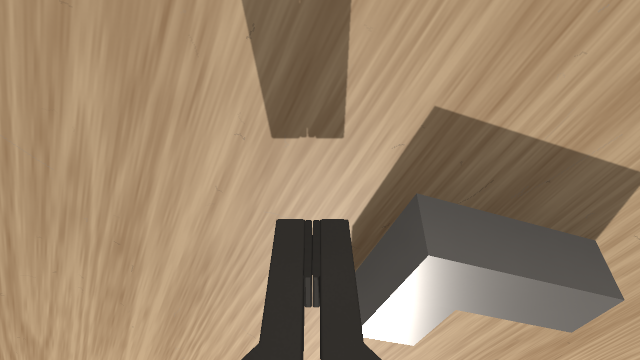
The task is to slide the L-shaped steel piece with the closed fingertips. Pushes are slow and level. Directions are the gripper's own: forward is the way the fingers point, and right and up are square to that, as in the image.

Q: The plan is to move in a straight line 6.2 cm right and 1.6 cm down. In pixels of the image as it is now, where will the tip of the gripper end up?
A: (500, 266)

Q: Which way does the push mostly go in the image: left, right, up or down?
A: right

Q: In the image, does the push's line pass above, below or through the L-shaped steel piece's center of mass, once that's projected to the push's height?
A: Above it

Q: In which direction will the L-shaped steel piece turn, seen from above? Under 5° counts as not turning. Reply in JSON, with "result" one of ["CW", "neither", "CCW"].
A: {"result": "CW"}

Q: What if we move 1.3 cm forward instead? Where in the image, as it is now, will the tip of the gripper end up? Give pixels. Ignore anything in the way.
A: (312, 205)
